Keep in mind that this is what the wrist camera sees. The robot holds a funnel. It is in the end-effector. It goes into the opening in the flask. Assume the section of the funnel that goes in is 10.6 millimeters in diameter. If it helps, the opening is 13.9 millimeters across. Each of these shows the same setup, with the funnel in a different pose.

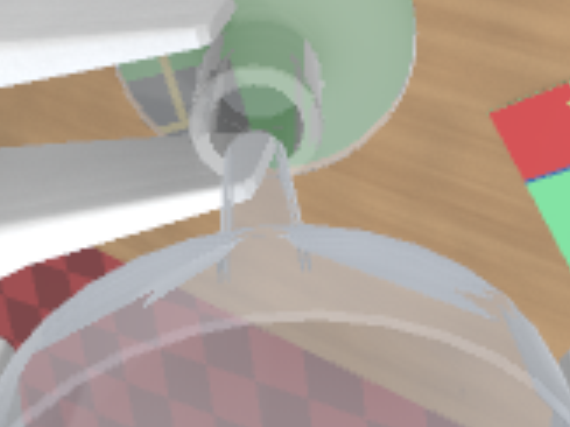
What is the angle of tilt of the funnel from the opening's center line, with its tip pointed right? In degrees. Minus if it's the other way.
-5
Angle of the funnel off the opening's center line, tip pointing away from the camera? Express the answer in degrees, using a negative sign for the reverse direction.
0
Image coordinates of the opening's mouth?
(255, 128)
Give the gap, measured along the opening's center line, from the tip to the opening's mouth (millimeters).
9.8

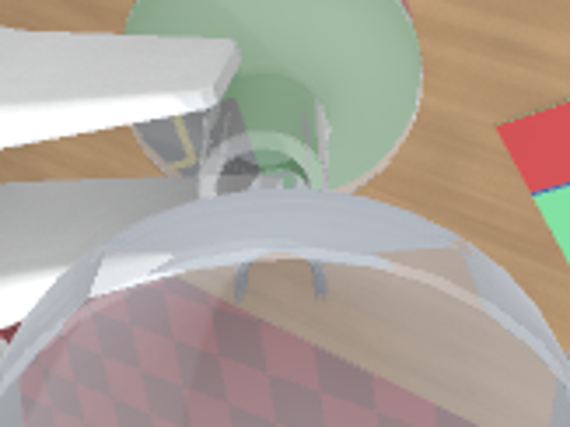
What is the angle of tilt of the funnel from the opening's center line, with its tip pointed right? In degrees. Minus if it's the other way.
-1
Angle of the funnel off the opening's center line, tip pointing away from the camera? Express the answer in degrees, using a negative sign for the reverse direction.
10
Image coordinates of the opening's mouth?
(262, 190)
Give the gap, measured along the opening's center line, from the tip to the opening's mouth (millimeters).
7.1

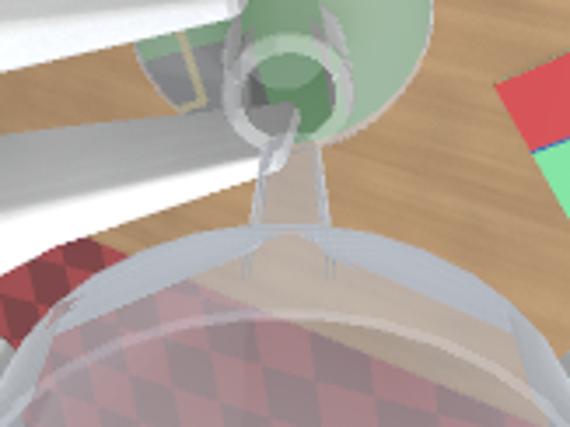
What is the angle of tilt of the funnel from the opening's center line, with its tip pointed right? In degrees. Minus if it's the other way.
3
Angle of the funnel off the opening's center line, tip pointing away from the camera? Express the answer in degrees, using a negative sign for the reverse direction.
0
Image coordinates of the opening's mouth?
(288, 96)
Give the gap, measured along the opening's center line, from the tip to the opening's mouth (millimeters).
11.8
